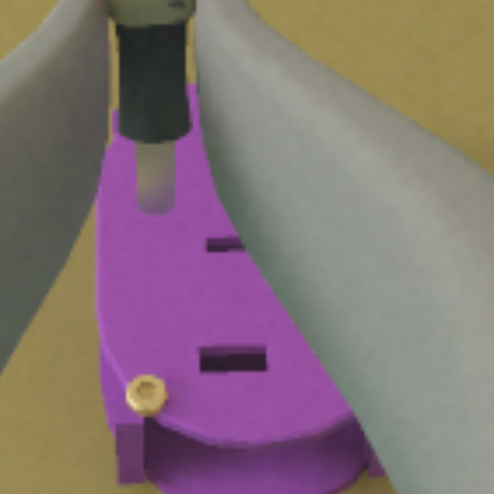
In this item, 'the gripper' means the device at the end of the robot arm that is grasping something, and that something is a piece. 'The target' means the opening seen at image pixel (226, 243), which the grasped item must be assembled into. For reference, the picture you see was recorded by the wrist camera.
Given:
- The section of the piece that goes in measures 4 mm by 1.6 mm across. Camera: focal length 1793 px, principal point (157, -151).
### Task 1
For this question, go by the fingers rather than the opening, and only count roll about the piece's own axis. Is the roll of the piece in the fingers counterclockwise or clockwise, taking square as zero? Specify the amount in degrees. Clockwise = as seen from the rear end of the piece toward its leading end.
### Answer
Hard to tell from this view: somewhere between 23° clockwise and 6° counterclockwise. I'd look again from closer, or from another side.
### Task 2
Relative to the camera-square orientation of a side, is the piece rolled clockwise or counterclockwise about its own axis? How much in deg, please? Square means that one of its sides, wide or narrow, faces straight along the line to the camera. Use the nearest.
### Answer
Can't tell exactly from this view: somewhere between 11° clockwise and 18° counterclockwise. A closer look or another angle would help.
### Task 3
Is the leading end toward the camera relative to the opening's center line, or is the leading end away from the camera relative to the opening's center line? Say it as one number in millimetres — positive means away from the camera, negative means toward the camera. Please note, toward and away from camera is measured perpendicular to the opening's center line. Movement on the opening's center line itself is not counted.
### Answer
-6.8
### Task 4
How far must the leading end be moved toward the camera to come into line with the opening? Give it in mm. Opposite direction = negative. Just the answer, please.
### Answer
-6.8
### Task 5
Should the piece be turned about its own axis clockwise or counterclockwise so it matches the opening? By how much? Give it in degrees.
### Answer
Can't tell exactly from this view: probably between 6° clockwise and 23° counterclockwise. I'd look again from closer, or from another side.
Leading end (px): (156, 213)
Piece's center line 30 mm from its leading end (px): (151, 22)
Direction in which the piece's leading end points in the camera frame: [0.02, 0.74, 0.67]
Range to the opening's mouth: 21.2 cm
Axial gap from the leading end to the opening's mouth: 14.7 mm
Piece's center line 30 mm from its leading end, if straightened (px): (152, 22)
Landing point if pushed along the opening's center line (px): (158, 293)
